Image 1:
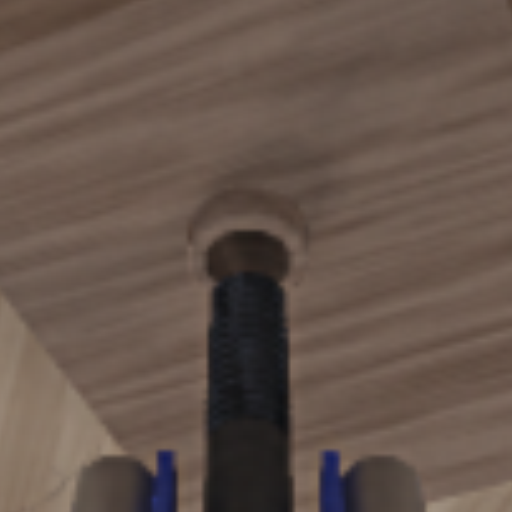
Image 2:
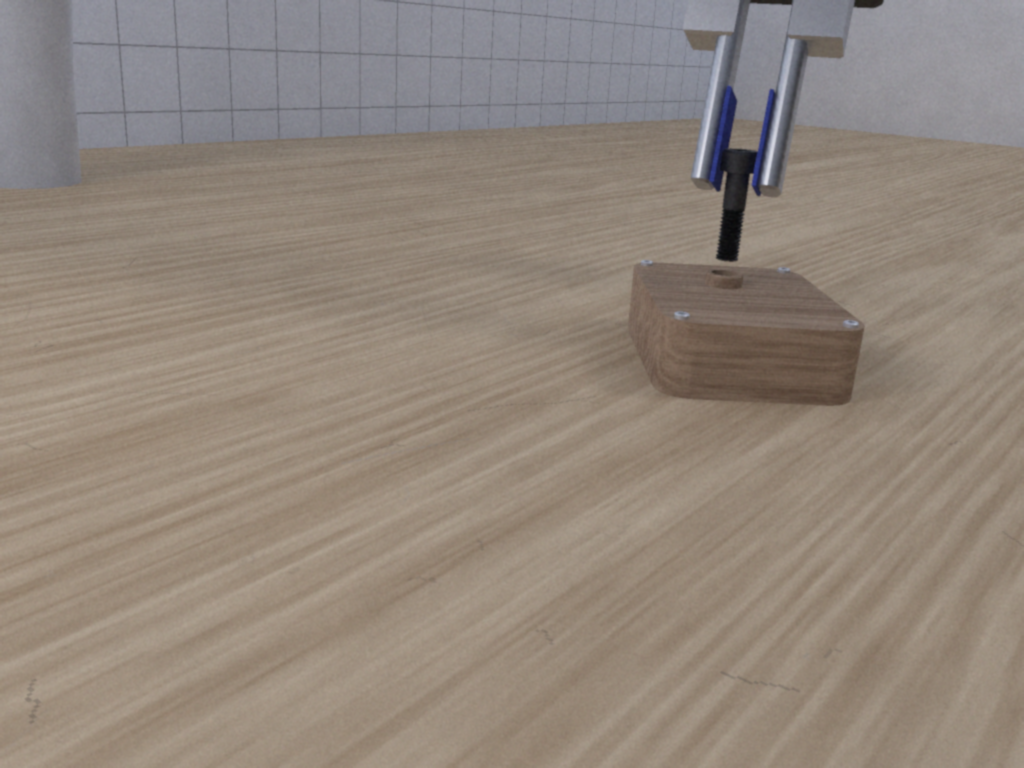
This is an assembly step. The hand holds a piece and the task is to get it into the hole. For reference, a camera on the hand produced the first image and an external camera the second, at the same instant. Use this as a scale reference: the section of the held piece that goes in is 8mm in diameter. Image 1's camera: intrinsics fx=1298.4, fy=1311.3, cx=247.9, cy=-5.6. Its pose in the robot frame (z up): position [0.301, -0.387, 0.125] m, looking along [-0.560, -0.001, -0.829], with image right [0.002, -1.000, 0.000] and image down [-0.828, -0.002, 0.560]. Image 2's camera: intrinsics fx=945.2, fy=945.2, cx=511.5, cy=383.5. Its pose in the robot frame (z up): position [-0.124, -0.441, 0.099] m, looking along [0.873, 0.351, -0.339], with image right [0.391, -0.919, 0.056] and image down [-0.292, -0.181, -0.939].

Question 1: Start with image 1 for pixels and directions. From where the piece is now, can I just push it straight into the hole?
Yes. It's lined up and straight, so guide it straight in.
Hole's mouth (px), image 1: (248, 261)
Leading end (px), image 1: (248, 297)
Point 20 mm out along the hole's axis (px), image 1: (248, 423)
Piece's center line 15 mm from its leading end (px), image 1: (248, 421)
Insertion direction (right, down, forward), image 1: [0.00, -0.56, 0.83]
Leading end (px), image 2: (726, 259)
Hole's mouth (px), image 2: (724, 272)
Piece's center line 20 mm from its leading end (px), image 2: (734, 201)
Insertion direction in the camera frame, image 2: [-0.06, 0.94, 0.34]
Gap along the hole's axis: 5 mm
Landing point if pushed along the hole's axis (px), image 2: (724, 272)
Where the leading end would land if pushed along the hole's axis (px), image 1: (248, 262)
